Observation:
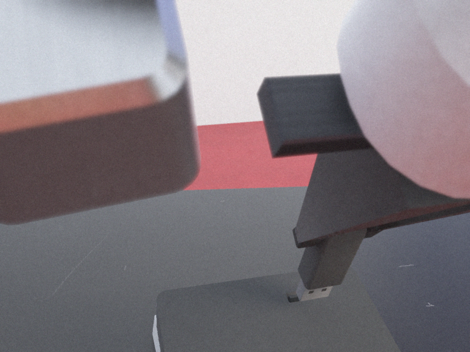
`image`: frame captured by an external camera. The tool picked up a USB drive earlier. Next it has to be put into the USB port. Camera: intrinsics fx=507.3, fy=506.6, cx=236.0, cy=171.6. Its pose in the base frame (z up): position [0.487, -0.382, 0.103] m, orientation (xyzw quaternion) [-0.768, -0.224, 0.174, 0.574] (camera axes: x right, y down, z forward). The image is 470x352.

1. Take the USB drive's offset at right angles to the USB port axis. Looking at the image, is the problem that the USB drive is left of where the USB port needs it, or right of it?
It's right of it.

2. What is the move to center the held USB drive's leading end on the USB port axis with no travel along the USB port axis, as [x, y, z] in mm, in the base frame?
[-4.2, 2.7, 2.1]

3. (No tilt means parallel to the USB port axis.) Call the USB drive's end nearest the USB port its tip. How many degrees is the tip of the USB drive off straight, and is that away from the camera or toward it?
5°, away from the camera

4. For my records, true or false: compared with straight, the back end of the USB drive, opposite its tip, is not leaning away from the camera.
True

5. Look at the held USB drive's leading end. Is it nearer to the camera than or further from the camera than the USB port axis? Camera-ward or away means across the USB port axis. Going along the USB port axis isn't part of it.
nearer

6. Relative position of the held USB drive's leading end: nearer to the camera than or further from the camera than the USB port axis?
nearer

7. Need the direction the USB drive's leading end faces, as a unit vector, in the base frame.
[-0.37, 0.31, -0.88]

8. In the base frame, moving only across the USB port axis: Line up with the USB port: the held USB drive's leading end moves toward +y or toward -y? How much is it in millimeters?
2.7 mm +y
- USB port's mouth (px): (301, 295)
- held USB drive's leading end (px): (311, 294)
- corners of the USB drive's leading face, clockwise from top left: (295, 291), (323, 286), (328, 296), (299, 301)
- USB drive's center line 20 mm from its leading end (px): (324, 263)
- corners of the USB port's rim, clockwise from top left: (285, 292), (313, 288), (318, 298), (289, 302)
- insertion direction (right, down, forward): [-0.09, 0.78, 0.61]
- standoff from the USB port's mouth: 7.4 mm
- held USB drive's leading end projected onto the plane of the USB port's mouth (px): (308, 306)
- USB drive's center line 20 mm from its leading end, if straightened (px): (322, 259)
